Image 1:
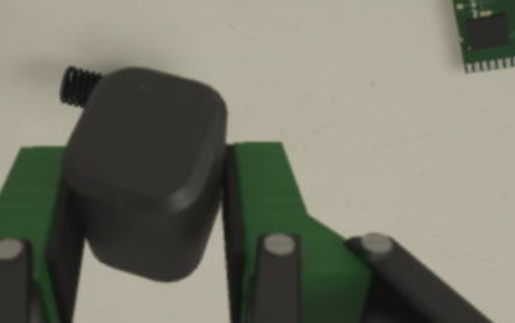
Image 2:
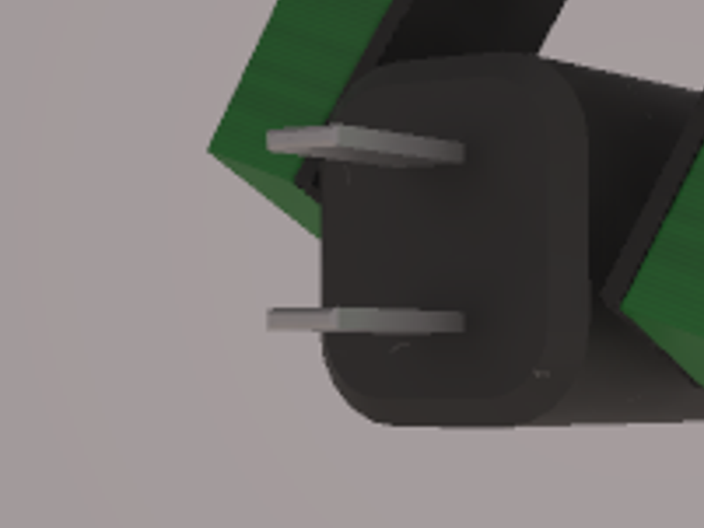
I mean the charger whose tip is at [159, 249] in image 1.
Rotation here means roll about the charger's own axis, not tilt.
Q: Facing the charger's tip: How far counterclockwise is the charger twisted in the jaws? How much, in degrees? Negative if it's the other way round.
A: 19
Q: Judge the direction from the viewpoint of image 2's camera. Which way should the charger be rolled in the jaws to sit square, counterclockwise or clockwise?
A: Clockwise
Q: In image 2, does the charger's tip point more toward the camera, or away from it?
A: Toward
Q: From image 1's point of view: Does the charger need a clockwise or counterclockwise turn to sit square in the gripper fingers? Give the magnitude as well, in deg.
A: 19 deg counterclockwise
